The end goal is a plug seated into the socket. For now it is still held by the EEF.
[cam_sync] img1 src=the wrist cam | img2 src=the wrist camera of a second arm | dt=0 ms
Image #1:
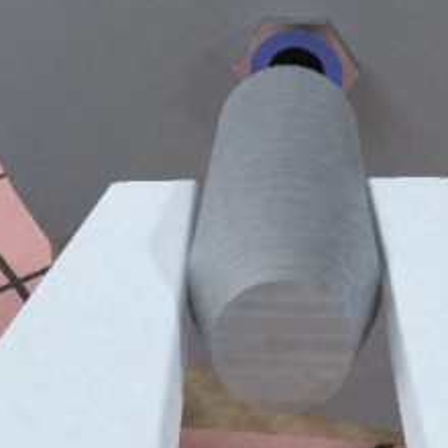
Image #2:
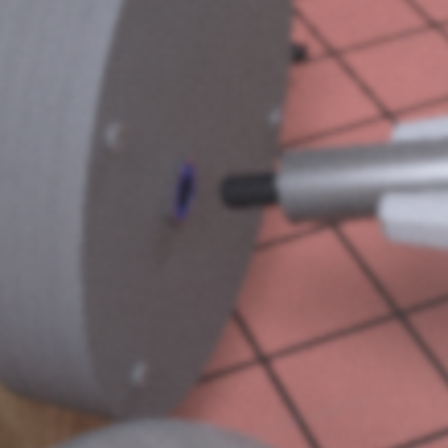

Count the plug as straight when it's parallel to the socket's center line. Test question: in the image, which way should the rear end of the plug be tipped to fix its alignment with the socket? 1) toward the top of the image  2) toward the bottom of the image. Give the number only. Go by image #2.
2

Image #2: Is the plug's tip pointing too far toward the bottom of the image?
Yes

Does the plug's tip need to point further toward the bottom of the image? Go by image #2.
No

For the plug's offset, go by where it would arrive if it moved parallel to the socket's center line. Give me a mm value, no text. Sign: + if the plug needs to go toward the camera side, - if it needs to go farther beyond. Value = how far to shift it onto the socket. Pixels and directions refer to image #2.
-0.8

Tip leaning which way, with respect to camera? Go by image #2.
Away from the camera.

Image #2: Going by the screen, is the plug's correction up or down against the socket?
The correction is down on the screen.

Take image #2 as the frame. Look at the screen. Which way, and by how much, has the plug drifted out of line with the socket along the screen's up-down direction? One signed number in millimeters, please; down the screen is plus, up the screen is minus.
-1.0 mm

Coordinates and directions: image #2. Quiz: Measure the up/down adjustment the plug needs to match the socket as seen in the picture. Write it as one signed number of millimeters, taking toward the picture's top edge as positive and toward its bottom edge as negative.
-1.0 mm
